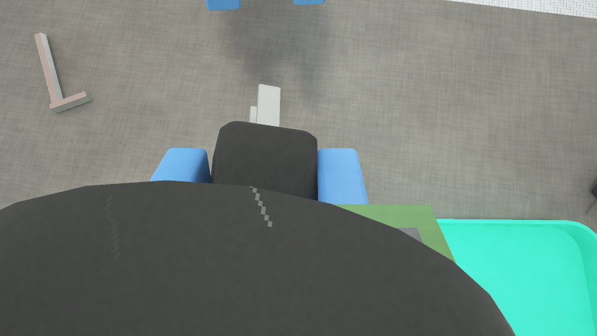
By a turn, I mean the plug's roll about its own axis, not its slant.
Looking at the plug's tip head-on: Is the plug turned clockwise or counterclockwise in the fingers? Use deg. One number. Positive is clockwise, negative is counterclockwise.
-18

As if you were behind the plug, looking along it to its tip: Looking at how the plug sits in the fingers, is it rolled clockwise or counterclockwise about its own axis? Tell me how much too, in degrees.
Clockwise, 18 degrees

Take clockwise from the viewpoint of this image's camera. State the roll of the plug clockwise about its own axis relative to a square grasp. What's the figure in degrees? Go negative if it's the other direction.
+18

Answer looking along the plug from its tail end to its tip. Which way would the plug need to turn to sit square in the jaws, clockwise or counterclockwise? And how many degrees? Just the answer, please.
Counterclockwise, 18 degrees
